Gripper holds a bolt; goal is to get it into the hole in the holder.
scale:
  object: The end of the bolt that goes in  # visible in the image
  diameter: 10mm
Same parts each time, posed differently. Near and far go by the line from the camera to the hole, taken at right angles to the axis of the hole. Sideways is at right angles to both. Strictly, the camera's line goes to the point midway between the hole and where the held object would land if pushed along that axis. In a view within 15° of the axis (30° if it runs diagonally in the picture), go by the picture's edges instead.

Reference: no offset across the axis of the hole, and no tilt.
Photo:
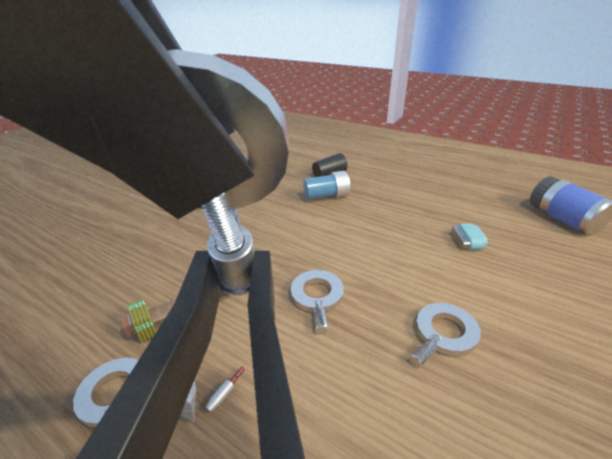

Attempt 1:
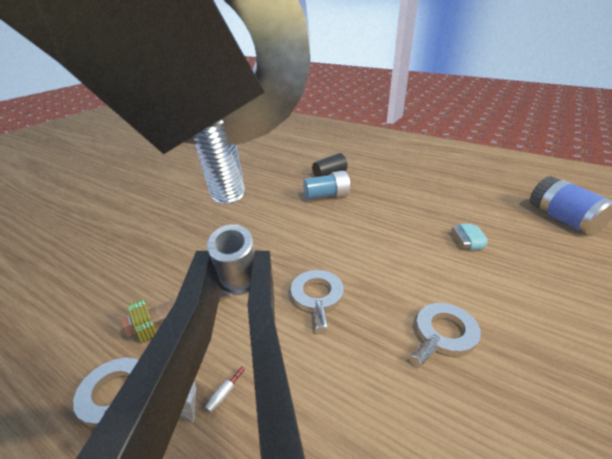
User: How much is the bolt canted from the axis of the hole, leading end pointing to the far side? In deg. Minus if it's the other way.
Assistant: 4
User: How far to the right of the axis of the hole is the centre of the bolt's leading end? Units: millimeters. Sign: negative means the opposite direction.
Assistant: 3.7
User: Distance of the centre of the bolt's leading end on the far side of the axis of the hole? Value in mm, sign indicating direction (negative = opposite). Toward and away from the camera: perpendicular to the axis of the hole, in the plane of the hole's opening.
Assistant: -2.0
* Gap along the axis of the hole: 26.4 mm

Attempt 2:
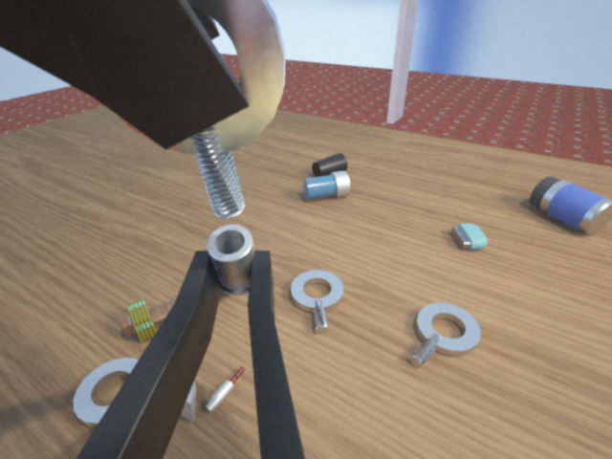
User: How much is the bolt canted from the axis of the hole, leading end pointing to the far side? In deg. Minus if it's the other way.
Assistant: -13
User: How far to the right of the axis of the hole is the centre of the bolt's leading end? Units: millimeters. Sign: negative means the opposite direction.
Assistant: 2.8
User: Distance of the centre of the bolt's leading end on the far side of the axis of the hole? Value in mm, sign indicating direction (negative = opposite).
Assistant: -1.0
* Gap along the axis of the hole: 17.7 mm

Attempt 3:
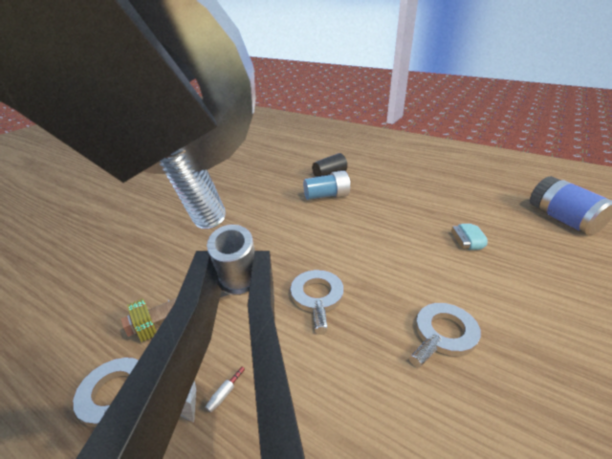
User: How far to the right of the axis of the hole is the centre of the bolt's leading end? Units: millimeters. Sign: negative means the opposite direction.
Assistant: -3.5
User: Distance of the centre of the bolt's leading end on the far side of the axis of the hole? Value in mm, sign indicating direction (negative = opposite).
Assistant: -3.5
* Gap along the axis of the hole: 19.7 mm

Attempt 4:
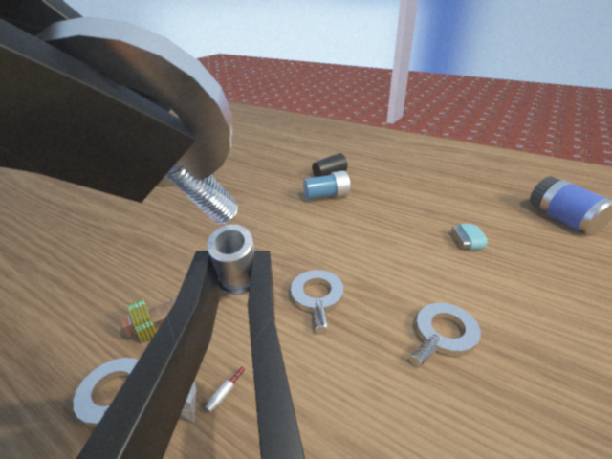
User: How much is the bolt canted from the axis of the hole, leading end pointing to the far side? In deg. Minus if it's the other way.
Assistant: 1
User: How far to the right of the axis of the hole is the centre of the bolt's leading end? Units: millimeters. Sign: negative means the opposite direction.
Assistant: 1.5
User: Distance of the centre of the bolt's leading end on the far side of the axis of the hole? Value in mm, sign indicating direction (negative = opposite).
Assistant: 5.1
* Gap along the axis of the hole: 10.0 mm
